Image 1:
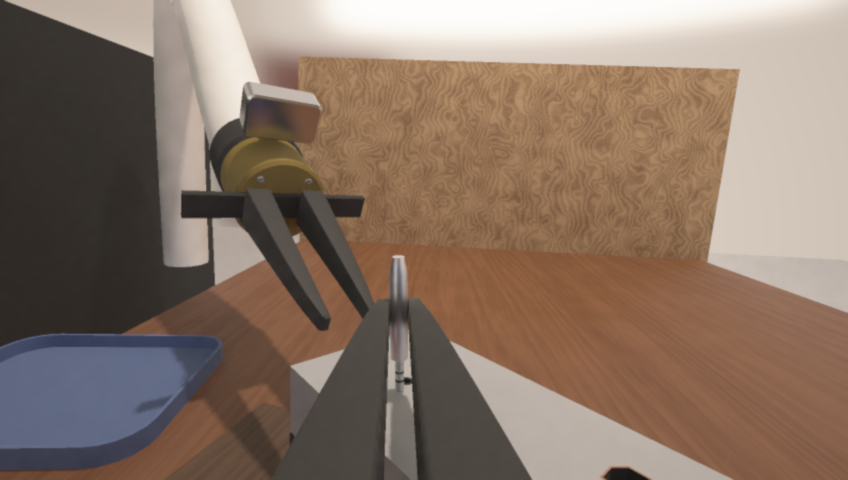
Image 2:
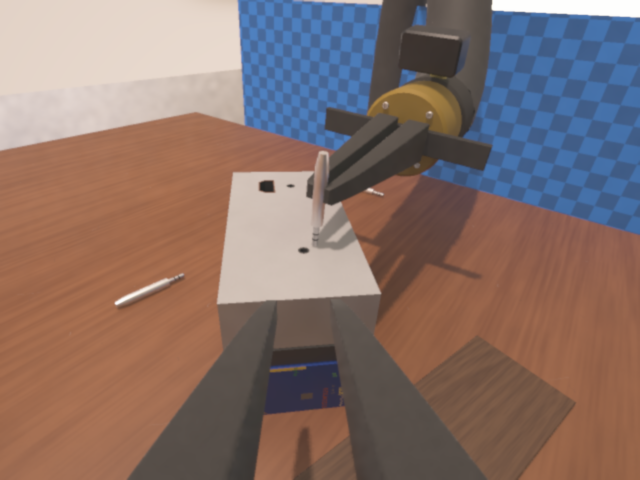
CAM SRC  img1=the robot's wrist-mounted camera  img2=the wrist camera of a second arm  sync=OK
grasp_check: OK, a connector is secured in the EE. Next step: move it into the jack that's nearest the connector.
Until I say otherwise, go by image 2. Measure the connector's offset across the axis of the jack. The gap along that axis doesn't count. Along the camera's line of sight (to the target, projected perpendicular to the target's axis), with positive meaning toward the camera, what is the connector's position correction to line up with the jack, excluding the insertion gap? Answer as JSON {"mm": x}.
{"mm": 5}
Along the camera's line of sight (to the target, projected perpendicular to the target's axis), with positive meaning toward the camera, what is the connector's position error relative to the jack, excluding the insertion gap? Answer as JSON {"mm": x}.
{"mm": -5}
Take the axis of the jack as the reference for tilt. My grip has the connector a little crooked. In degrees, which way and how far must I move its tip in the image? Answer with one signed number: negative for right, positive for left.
-2.3°
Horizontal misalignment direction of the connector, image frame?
right
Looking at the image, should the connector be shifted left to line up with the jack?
Yes
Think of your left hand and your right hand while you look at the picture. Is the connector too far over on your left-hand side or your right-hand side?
It's too far over on the right-hand side.
